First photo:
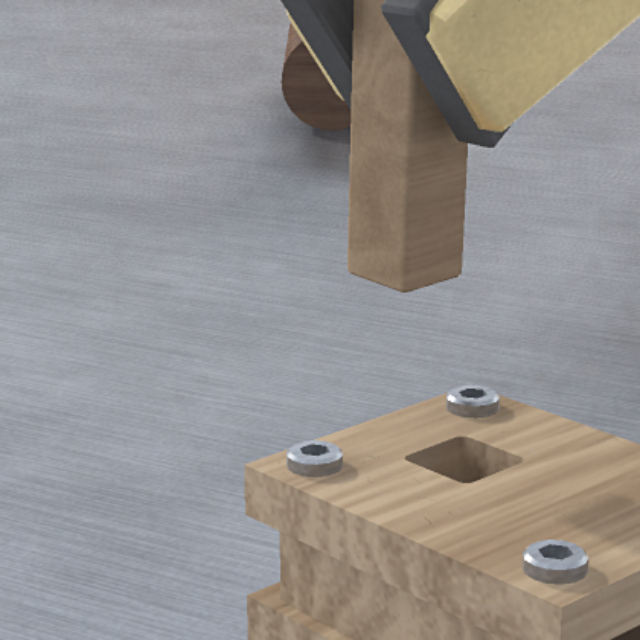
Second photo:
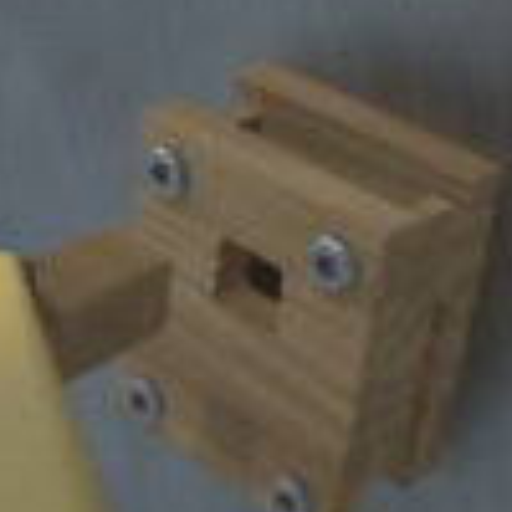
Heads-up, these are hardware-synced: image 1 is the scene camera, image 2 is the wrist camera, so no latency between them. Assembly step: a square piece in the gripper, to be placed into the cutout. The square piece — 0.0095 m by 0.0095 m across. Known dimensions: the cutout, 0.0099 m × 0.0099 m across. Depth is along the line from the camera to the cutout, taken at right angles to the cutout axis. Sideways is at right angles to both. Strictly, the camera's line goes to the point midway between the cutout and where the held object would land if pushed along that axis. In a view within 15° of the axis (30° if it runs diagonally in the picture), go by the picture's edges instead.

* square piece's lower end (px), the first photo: (404, 274)
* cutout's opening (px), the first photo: (464, 459)
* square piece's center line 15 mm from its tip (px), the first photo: (409, 143)
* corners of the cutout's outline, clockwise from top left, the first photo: (400, 458), (462, 434), (528, 460), (466, 484)
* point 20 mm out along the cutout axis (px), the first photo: (468, 286)
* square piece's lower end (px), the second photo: (139, 274)
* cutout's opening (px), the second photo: (247, 287)
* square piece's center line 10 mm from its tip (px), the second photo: (66, 312)
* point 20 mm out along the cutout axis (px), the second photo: (119, 355)
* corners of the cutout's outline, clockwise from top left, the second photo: (220, 233), (284, 270), (274, 341), (212, 304)
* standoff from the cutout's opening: 18.8 mm
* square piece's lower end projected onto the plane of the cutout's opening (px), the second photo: (262, 214)
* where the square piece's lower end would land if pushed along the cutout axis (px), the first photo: (402, 431)

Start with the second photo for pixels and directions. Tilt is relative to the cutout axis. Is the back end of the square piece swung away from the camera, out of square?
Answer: Yes

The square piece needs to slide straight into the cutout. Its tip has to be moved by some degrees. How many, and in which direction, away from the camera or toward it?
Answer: 2 degrees, away from the camera.

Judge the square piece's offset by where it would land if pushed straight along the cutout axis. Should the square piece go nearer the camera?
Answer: No

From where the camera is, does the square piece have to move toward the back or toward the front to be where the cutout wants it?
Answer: back

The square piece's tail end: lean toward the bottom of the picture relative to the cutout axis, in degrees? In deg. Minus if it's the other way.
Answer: +1
